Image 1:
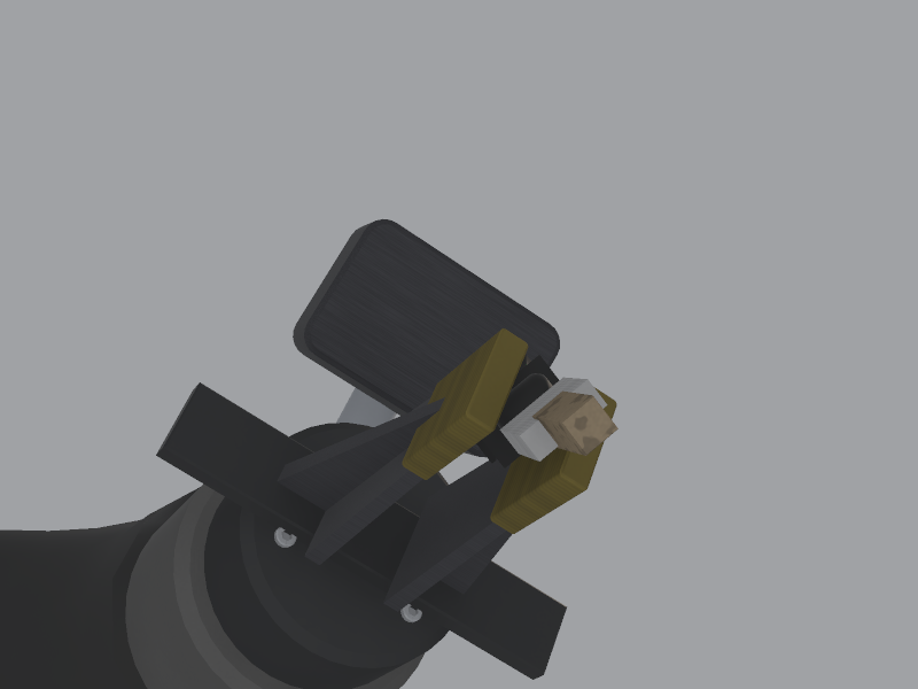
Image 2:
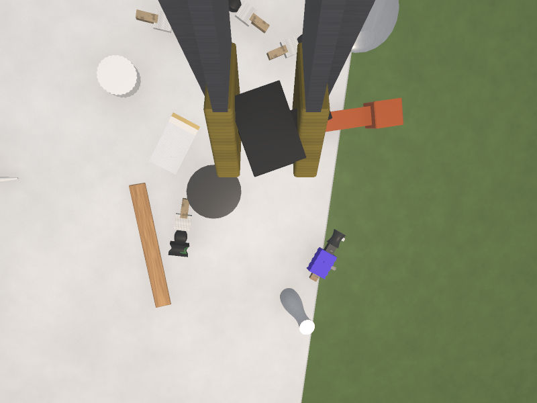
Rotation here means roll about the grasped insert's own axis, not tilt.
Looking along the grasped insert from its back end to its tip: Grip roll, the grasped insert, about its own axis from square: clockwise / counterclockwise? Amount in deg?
counterclockwise, 20°
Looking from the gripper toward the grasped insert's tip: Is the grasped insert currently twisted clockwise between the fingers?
no
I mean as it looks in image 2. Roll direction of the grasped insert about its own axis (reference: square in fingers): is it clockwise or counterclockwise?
counterclockwise
